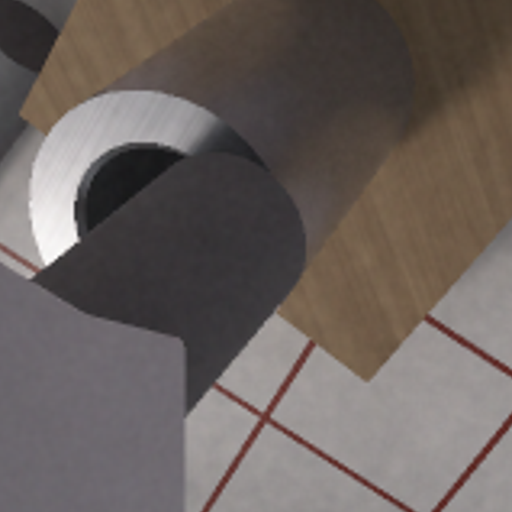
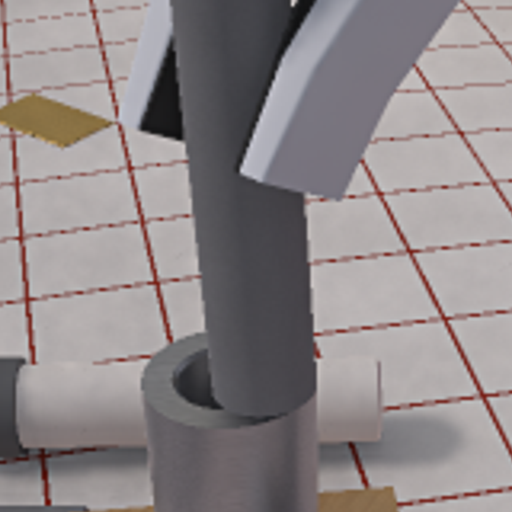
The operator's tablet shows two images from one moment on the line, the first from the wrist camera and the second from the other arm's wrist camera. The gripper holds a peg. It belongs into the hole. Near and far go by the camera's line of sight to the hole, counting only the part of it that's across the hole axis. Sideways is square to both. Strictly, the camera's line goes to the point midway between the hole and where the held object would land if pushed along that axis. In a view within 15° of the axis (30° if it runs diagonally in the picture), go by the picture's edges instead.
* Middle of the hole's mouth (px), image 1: (158, 232)
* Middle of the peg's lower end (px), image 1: (226, 235)
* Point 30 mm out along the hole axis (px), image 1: (26, 361)
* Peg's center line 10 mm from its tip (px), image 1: (186, 274)
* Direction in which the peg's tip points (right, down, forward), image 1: [0.34, -0.51, 0.79]
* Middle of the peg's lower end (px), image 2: (265, 387)
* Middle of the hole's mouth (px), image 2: (228, 376)
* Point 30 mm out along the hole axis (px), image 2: (219, 227)
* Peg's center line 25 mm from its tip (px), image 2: (253, 259)
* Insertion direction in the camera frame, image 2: [0.03, 0.76, 0.65]
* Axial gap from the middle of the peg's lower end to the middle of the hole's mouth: 2 mm
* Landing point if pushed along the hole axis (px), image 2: (265, 394)
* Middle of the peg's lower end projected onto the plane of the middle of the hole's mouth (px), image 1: (231, 229)
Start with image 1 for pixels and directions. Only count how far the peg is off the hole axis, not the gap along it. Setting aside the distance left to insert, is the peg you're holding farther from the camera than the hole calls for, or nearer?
Nearer
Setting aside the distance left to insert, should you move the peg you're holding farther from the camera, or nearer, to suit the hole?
Farther
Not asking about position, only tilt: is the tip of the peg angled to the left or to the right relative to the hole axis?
Right
